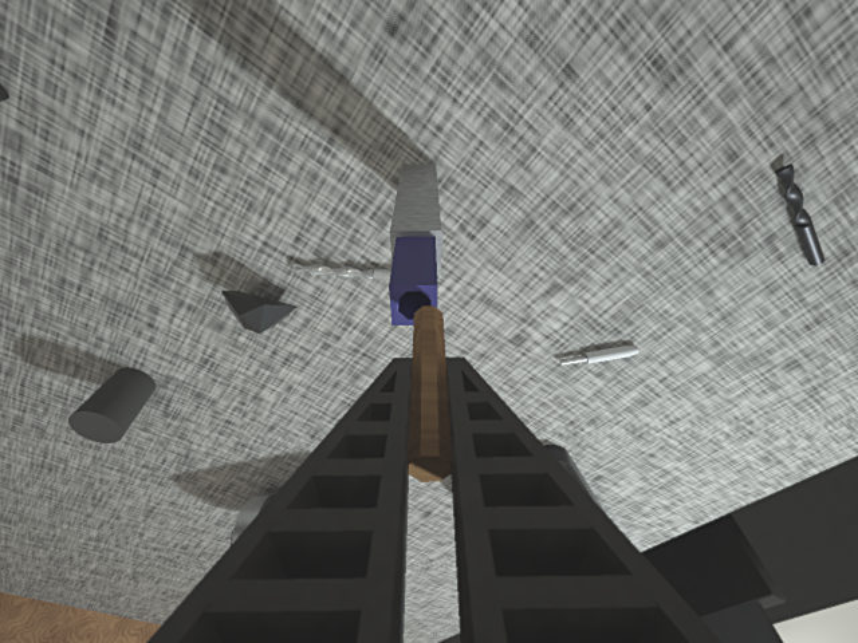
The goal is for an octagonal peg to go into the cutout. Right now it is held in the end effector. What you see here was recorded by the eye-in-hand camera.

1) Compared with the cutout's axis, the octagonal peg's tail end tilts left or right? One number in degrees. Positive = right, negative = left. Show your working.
Tip at [428, 317]
30 mm back along its center line: [429, 402]
If it were straight, that would be at [429, 402]
The difference has a component of 0.1 px left
At about 4.89 px/mm, that's 0.1 / 4.89 = 0.0 mm
Its tail end leans asin(0.0 / 30) = 0° that way
Final answer: 0
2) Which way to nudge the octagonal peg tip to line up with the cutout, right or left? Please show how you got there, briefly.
Tip at [428, 317], cutout at [414, 306]
Gap along the axis ≈ 3.3 mm
Pushed straight in, it lands at [428, 311]
Its miss has a component of 14.6 px right
Scale that way ≈ 3.68 px/mm
Offset = 14.6 / 3.68 = 4.0 mm
Final answer: Left
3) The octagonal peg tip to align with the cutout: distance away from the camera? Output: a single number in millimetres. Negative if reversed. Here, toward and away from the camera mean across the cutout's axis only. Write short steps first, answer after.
Tip at [428, 317], cutout at [414, 306]
Gap along the axis ≈ 3.3 mm
Pushed straight in, it lands at [428, 311]
Its miss has a component of 4.7 px away from the camera
Scale that way ≈ 3.06 px/mm
Offset = 4.7 / 3.06 = 1.5 mm
Final answer: -1.5
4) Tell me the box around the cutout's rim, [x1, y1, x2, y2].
[397, 292, 430, 319]
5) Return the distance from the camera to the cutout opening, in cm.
10.7 cm
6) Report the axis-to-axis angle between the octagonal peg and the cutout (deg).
0
